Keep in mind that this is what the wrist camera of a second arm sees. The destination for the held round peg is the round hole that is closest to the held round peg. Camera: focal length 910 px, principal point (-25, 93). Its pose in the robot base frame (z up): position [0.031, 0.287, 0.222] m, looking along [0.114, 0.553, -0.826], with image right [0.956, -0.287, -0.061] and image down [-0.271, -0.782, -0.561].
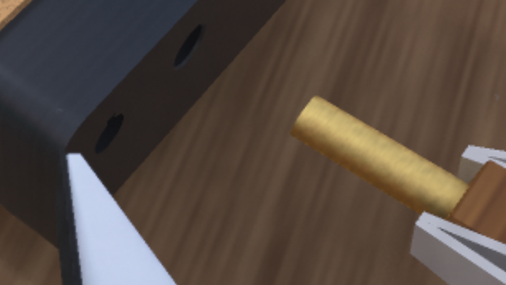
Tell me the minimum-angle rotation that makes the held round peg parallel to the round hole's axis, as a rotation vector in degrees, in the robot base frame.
[0, 0, 0]
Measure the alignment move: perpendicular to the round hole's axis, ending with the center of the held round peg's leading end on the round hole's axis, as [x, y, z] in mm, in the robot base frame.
[0.0, 0.0, 0.1]
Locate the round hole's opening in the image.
(189, 47)
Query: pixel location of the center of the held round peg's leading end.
(303, 115)
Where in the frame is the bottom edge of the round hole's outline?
(176, 67)
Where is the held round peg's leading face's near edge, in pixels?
(300, 113)
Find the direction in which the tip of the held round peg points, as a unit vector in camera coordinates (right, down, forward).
[-0.74, -0.53, 0.41]
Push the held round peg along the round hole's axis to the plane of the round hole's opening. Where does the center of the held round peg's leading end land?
(189, 47)
